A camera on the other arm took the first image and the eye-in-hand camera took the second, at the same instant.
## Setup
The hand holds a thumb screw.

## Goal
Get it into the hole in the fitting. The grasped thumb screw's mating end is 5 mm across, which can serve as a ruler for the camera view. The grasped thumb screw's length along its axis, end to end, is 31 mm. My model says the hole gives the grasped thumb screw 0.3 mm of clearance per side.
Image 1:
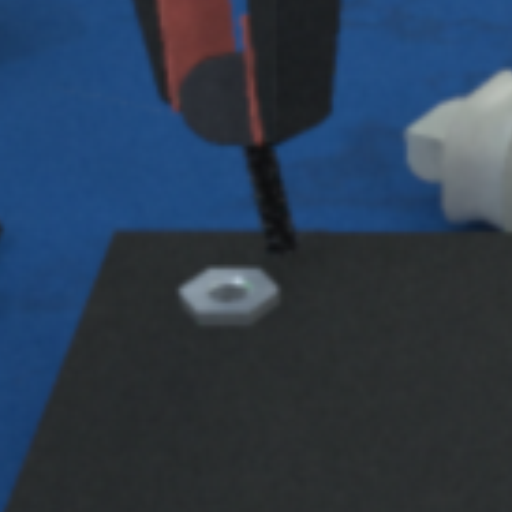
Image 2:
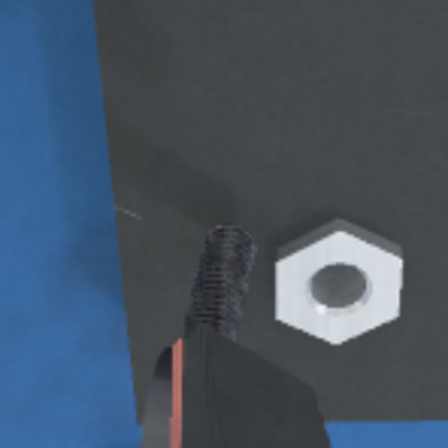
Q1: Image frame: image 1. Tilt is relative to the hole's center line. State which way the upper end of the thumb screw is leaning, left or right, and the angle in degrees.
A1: Left, 8 degrees
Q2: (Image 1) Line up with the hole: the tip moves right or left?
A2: Left
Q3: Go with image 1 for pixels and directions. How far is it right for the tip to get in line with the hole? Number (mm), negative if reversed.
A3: -8.1
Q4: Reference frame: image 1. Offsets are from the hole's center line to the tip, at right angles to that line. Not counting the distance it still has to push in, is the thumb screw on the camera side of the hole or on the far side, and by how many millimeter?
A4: On the far side, 9.2 mm.
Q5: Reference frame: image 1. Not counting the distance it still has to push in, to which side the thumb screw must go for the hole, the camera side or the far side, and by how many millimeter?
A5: To the camera side, 9.2 mm.
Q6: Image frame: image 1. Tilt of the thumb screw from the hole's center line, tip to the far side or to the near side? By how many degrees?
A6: 12° to the near side
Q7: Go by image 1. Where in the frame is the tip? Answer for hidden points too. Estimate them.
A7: (283, 250)
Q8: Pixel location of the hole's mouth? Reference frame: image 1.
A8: (229, 290)
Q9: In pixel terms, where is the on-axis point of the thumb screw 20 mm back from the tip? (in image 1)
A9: (252, 123)
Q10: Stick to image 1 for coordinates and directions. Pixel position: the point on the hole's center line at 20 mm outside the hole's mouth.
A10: (217, 167)
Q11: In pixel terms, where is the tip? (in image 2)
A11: (231, 241)
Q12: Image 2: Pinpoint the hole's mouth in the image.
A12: (338, 289)
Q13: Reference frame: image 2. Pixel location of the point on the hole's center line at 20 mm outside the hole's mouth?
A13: (348, 432)
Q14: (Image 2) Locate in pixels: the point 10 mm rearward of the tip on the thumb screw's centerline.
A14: (210, 322)
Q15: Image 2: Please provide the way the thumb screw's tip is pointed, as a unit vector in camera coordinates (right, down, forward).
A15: [0.21, -0.83, 0.51]
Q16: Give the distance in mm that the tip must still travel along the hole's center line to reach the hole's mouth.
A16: 0.7 mm
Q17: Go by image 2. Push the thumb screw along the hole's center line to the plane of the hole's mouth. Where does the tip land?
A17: (231, 236)
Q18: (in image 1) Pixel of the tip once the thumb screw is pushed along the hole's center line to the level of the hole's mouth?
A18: (283, 254)
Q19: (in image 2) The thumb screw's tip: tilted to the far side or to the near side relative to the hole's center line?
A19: Near side
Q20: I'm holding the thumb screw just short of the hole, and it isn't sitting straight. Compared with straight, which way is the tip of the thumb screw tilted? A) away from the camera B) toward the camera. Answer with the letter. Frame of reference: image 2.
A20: B
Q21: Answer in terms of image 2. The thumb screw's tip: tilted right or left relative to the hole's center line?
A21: Right
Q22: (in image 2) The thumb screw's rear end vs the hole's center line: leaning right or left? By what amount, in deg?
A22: 11° left
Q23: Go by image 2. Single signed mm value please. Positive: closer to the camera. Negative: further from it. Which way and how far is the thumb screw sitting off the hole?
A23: 7.0
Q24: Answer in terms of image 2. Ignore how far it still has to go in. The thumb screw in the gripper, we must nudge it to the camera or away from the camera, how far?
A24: Away from the camera, 7.0 mm.
